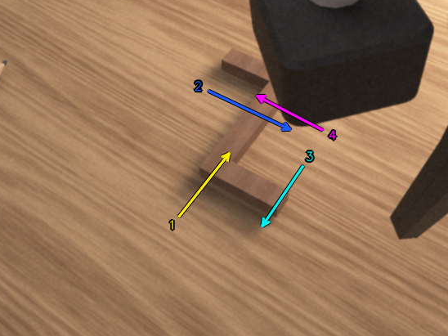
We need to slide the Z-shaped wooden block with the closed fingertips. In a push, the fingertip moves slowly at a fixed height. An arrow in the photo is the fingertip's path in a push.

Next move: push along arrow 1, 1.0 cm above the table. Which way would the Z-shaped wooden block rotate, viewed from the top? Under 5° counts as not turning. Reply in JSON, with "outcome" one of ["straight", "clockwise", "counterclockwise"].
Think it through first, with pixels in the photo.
The push goes from (179, 216) to (228, 153).
In the photo, it goes mostly up.
The center of mass is at (251, 123).
The push's line passes through the center of mass.
Pushing up, through the center of mass, slides it with almost no turn.
Answer: {"outcome": "straight"}
